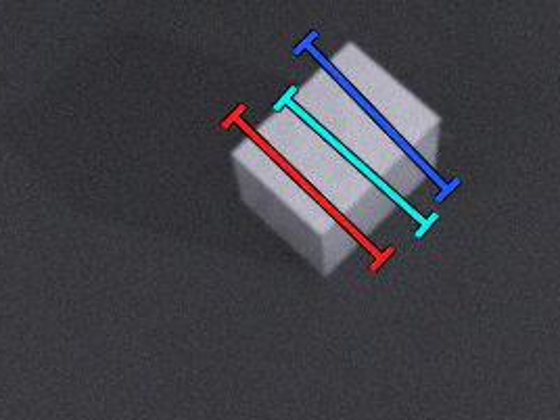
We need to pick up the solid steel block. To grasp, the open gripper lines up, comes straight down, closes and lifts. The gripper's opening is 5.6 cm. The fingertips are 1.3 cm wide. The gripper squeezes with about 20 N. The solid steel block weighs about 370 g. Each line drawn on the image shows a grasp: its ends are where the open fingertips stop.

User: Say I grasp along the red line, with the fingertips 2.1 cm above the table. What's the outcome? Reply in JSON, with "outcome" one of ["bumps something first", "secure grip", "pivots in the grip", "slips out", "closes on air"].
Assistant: {"outcome": "secure grip"}
